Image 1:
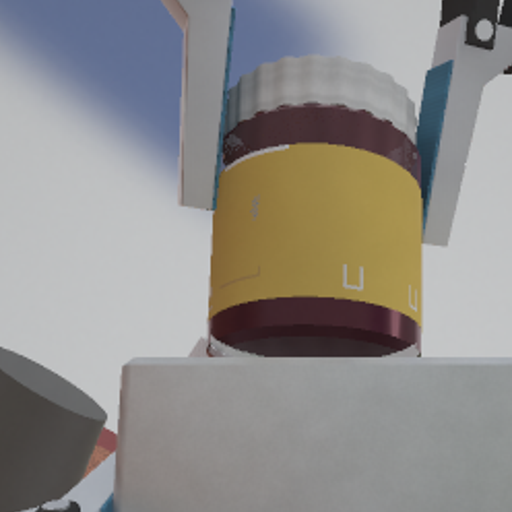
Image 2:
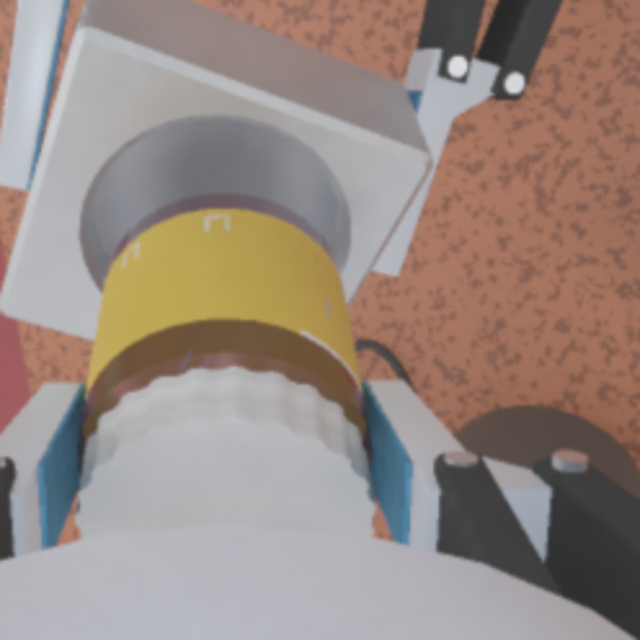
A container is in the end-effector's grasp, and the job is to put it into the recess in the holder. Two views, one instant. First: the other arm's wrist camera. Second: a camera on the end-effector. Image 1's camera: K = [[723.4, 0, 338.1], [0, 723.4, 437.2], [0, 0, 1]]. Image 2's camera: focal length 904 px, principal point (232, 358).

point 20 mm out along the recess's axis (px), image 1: (330, 315)
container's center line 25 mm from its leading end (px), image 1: (316, 270)
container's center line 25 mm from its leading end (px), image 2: (224, 365)
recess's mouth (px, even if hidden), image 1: (328, 396)
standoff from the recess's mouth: 9.2 mm
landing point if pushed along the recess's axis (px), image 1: (313, 402)
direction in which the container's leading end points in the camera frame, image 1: [-0.02, 0.99, -0.16]
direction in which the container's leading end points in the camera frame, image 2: [-0.01, -0.65, 0.76]
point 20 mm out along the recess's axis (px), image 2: (215, 293)
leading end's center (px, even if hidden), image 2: (223, 292)
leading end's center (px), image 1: (314, 365)
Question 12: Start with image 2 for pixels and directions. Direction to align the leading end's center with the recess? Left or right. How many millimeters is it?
1.8 mm left
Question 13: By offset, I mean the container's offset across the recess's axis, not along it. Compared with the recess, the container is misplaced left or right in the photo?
Right
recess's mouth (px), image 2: (215, 241)
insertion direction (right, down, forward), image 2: [-0.01, -0.65, 0.76]
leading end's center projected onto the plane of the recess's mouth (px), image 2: (223, 269)
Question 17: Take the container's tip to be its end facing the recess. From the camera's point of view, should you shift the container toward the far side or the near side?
The near side
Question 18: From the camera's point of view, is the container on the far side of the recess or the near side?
The far side
